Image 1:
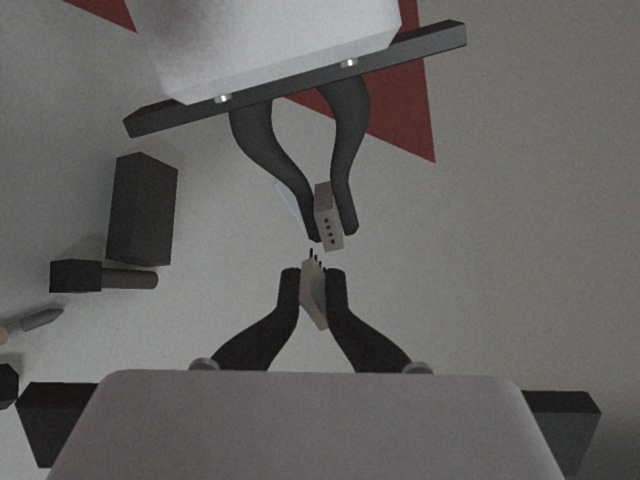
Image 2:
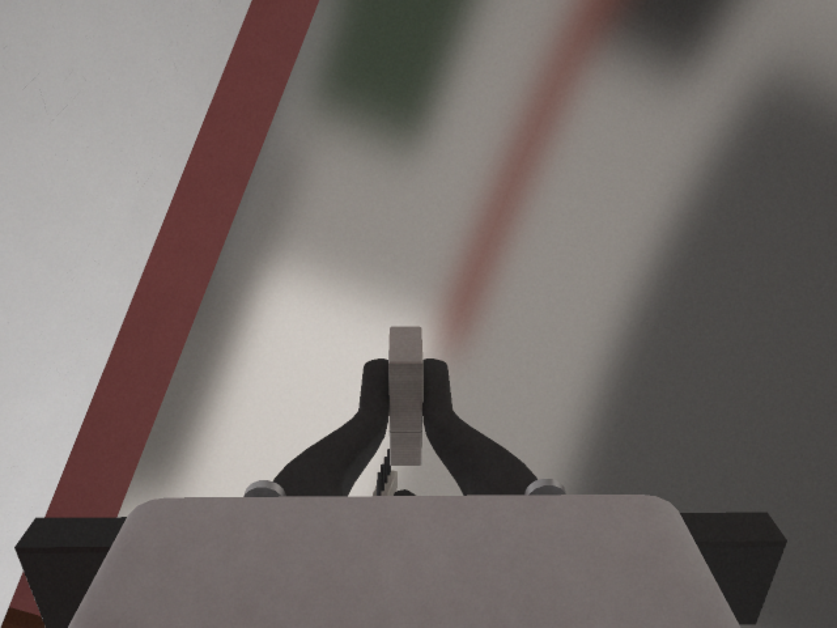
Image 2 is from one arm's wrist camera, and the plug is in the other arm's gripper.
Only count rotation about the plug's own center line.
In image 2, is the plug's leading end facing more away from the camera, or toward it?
toward

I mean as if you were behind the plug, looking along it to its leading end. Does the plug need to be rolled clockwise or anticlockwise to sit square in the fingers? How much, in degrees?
clockwise, 31°

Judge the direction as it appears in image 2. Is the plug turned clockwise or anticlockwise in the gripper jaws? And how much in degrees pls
clockwise, 31°

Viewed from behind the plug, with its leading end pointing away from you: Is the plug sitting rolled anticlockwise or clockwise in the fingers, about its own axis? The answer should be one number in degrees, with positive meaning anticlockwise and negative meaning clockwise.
31

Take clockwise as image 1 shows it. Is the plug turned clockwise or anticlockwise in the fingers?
anticlockwise
